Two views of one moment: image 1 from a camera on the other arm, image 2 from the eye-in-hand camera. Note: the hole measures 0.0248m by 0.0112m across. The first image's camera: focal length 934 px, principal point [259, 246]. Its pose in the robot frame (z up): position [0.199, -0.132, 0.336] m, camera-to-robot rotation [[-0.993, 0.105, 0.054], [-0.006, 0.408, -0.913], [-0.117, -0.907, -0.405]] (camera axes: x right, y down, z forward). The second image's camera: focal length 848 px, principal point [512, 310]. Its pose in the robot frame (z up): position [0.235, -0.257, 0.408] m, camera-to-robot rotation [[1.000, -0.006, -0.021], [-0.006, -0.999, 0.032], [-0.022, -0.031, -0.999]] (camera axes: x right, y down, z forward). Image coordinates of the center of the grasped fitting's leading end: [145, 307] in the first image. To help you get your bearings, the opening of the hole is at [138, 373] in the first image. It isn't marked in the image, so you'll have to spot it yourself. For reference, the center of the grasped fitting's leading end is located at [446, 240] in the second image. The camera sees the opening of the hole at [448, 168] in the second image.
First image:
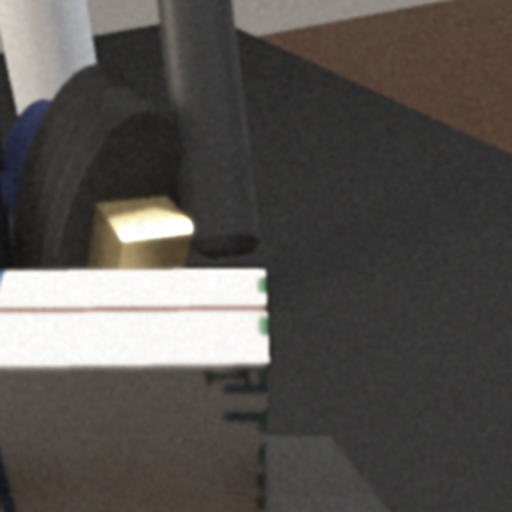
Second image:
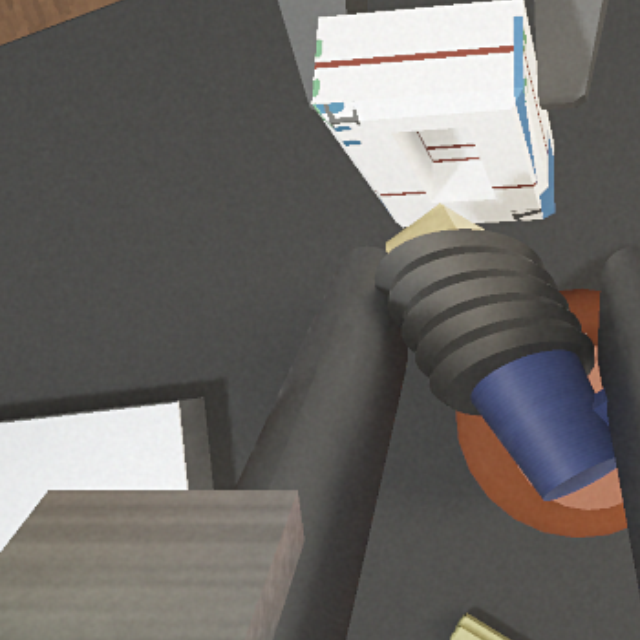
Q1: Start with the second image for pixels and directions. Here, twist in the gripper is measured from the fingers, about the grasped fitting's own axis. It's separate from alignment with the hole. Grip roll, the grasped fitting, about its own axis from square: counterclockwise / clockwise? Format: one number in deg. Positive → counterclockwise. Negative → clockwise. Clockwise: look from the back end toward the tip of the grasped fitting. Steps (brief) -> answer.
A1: Across its tip, its midline runs from [421, 258] to [471, 222]
Square in the fingers, that would run from [417, 255] to [474, 226]
So it's rolled about 23° counterclockwise
Answer: 23
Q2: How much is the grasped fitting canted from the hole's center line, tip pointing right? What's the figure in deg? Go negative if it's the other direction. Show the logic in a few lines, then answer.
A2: Tip at [446, 240]
30 mm back along its center line: [544, 408]
If it were straight, that would be at [441, 437]
The difference has a component of 102.0 px right
At about 7.04 px/mm, that's 102.0 / 7.04 = 14.5 mm
Its back end leans asin(14.5 / 30) = 29° that way, so its tip points left
Answer: -29
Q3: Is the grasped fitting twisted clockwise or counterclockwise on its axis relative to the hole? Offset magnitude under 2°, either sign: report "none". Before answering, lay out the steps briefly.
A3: Across its tip, its midline runs from [421, 258] to [471, 222]
Matched to the hole, that would run from [418, 256] to [473, 224]
So it's rolled about 14° counterclockwise
Answer: counterclockwise
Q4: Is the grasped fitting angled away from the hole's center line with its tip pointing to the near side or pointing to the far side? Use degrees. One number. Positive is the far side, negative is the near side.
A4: 6
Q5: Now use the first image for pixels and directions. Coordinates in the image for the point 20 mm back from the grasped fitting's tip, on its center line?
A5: [87, 230]
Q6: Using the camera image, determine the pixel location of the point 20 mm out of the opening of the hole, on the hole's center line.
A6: [149, 268]
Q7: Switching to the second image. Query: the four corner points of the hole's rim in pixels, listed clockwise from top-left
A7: [390, 132], [467, 127], [496, 198], [431, 202]
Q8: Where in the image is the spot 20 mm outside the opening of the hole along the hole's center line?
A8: [445, 290]
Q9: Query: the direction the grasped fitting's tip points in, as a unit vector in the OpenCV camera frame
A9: [-0.49, -0.82, 0.30]
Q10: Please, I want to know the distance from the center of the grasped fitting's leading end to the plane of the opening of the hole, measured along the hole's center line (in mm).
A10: 12.0
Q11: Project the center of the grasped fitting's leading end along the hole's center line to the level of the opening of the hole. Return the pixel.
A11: [447, 168]
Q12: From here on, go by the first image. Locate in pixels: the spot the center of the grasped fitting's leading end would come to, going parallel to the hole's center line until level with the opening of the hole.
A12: [138, 373]
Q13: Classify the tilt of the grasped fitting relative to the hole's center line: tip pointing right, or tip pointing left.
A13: right
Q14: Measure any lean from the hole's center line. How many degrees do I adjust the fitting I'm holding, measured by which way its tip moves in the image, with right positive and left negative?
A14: -29°
